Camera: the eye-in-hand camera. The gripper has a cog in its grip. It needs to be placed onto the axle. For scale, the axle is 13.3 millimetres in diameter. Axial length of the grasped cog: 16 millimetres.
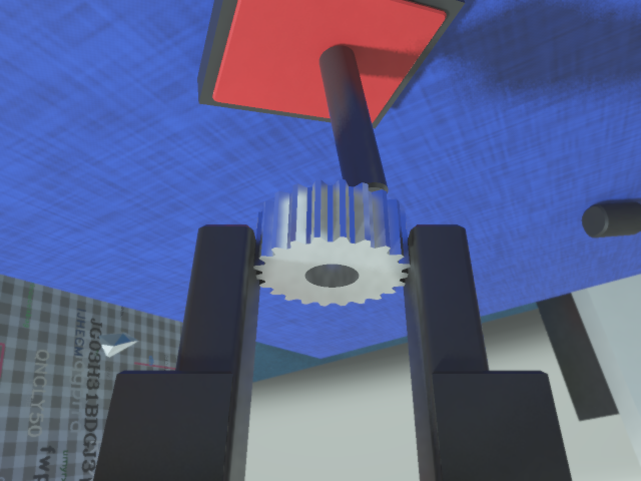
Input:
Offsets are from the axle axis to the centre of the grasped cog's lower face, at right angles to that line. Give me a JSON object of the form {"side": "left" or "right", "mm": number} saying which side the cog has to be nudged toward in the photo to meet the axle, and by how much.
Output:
{"side": "right", "mm": 11.8}

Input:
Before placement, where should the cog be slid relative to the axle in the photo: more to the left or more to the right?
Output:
It should be slid more to the right.

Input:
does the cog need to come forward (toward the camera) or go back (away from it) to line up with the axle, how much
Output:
back, 14.3 mm

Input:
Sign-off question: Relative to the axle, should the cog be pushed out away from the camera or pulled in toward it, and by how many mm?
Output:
Out away from the camera, 14.3 mm

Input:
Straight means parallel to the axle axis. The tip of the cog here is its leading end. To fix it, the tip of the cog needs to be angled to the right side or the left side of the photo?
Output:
It needs to be angled to the left side.

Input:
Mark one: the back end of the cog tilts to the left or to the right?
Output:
left

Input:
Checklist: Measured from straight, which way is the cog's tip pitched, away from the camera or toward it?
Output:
The tip is pitched 5.8° away from the camera.
